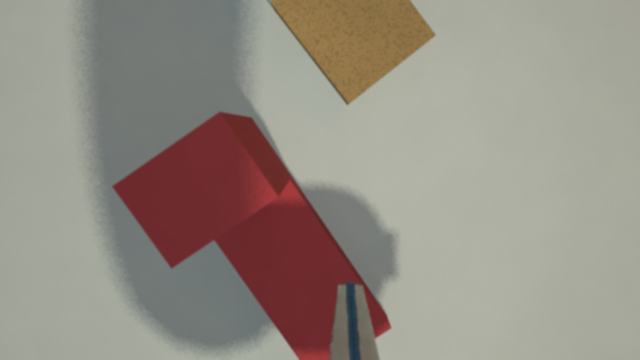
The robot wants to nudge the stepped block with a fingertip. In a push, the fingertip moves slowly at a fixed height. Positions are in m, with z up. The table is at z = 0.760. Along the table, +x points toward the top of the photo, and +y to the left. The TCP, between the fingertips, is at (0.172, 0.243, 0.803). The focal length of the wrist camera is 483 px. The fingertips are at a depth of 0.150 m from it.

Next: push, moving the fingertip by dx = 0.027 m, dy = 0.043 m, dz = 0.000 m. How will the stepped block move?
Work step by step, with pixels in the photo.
The push goes from (349, 295) to (210, 209).
In the photo, it goes mostly left.
The center of mass is at (251, 218). Projected to the push's height, it's at (241, 230).
The push's line passes through the center of mass.
Pushing left, through the center of mass, slides it with almost no turn.
Answer: It slides along with almost no turn.

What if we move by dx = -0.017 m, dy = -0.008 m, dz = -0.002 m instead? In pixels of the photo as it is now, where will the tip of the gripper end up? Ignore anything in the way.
(373, 345)

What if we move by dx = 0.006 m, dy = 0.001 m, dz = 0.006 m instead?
(346, 281)

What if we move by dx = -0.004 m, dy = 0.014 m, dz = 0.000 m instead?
(303, 308)

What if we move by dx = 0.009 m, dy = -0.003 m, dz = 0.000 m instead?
(358, 268)

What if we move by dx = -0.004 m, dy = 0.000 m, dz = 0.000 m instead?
(349, 308)

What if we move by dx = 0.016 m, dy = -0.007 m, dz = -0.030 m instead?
(363, 225)
